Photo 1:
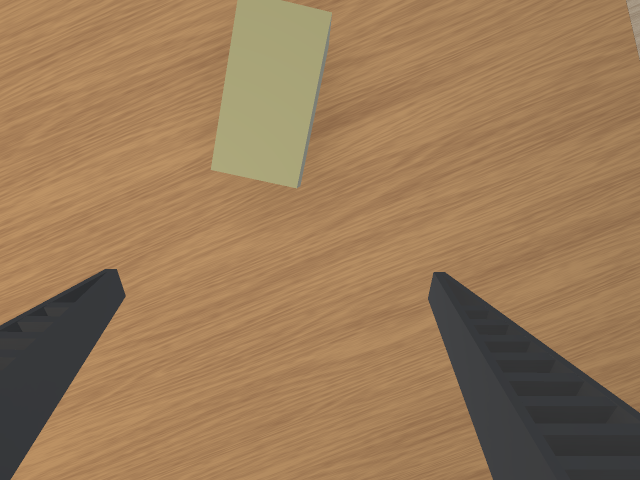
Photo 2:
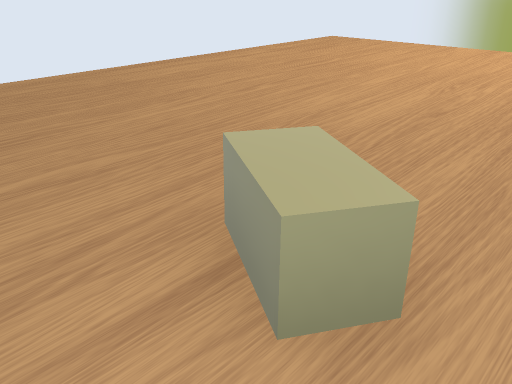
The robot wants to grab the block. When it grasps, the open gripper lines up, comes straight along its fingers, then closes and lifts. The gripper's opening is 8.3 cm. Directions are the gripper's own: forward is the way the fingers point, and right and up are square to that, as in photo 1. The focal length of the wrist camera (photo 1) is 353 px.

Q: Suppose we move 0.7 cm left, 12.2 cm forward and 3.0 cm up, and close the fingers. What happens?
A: It's held firmly, and lifts cleanly.

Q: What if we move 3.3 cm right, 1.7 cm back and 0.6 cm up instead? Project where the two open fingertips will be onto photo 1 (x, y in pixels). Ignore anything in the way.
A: (228, 308) and (603, 311)

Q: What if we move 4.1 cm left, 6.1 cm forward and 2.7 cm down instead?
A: (111, 248) and (294, 250)

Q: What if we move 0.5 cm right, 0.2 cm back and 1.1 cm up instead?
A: (126, 253) and (461, 256)

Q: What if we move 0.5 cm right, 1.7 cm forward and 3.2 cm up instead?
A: (138, 147) and (449, 151)

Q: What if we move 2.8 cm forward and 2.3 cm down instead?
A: (174, 286) and (399, 288)

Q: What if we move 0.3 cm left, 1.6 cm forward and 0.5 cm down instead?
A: (139, 265) and (404, 268)

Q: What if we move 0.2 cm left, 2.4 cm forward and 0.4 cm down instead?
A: (152, 247) and (402, 250)

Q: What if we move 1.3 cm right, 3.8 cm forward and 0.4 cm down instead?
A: (210, 229) and (436, 231)
